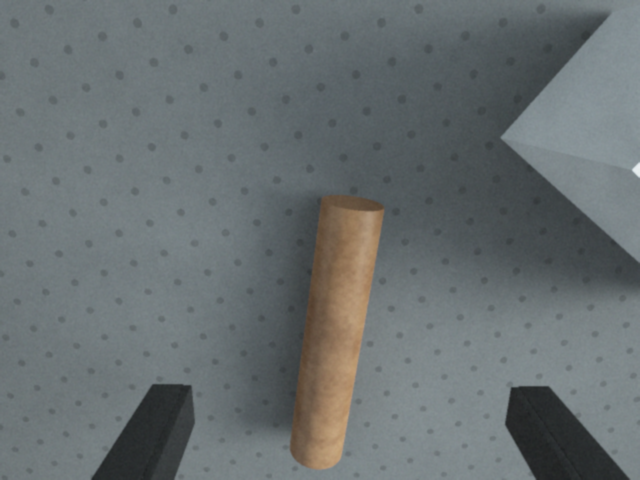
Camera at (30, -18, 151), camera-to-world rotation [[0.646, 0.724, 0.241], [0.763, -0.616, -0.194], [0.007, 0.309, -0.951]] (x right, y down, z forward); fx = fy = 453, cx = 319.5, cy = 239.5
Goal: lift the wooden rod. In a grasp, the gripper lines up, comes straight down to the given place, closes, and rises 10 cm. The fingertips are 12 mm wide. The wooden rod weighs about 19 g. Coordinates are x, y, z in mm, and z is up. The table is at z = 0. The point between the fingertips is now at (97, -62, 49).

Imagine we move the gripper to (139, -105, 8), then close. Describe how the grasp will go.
The fingers miss it, and close on air.

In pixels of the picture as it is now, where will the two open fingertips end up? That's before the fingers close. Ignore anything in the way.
(222, 462) and (434, 462)

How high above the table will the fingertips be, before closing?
8 mm
